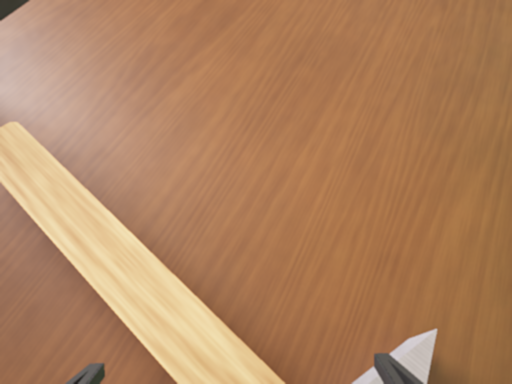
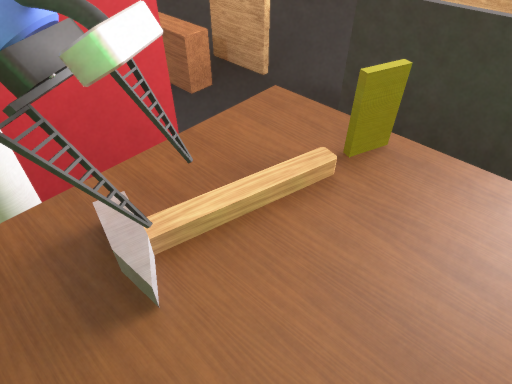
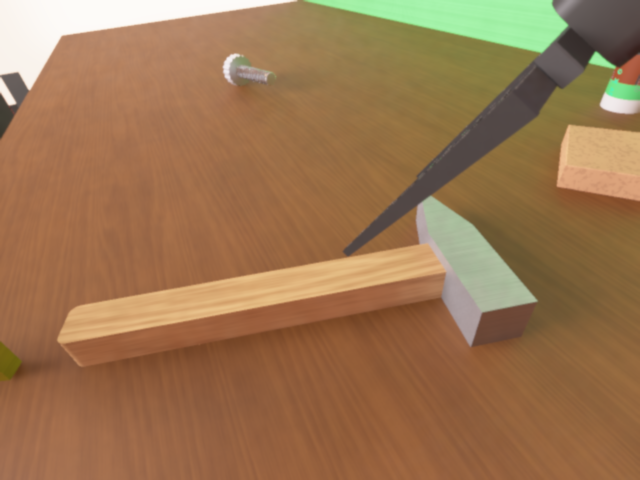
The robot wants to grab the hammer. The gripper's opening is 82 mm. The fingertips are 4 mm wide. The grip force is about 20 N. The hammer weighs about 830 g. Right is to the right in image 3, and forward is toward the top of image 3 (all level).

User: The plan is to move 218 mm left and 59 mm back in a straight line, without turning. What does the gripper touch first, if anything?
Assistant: Nothing
